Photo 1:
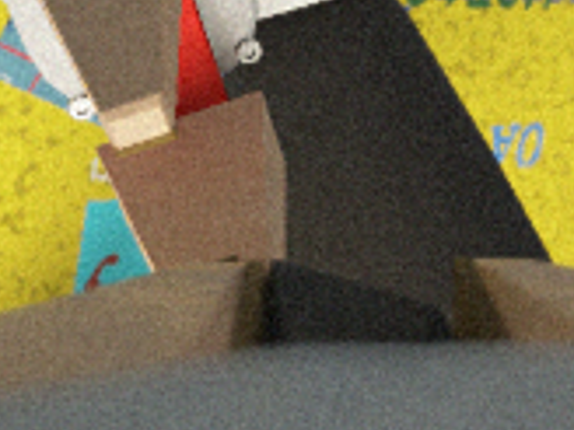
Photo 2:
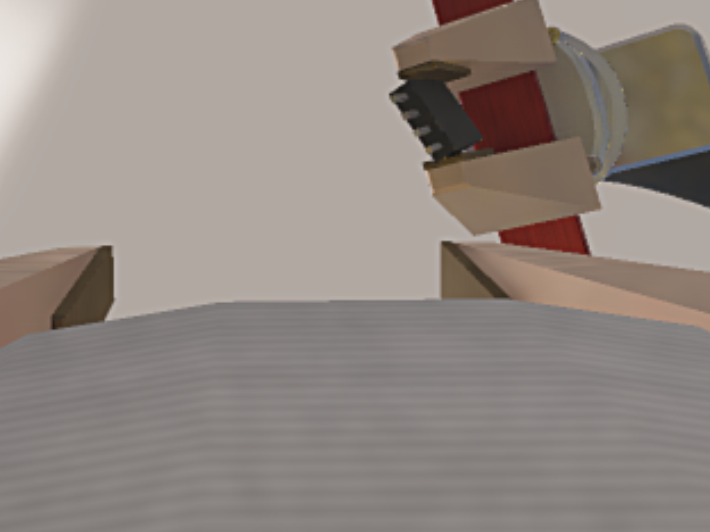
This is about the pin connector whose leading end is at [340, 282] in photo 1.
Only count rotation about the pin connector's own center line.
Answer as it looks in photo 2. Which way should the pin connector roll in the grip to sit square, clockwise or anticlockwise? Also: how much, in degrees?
Clockwise, 18°
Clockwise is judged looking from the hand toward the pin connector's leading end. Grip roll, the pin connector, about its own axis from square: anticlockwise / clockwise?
Clockwise
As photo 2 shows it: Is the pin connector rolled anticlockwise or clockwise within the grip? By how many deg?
Anticlockwise, 18°
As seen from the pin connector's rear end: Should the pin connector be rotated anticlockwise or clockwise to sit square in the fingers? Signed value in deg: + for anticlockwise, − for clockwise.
+18
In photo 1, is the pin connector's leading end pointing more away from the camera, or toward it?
Away
